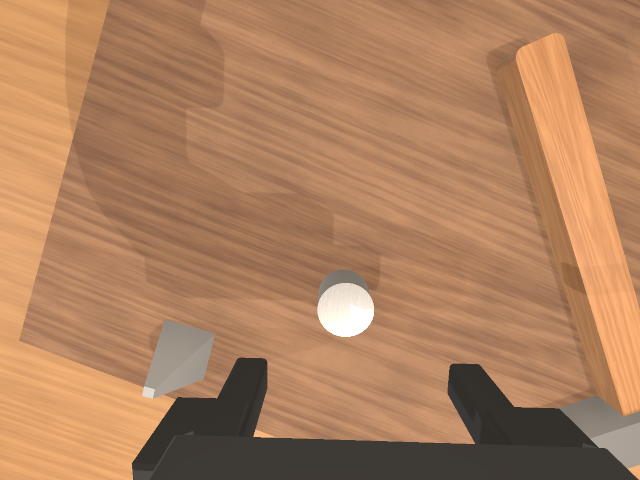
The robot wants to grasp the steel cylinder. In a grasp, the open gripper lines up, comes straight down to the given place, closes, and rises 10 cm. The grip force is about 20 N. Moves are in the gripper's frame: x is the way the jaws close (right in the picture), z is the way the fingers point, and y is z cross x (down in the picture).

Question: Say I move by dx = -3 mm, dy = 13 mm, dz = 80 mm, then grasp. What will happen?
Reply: It slips out as the fingers close.

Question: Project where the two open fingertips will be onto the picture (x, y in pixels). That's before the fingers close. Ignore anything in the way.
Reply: (283, 324) and (398, 327)

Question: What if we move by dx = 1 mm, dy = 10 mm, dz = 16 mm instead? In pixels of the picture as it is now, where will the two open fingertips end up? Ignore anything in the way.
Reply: (276, 374) and (437, 378)

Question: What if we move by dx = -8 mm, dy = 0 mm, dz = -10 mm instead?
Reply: (244, 386) and (436, 392)
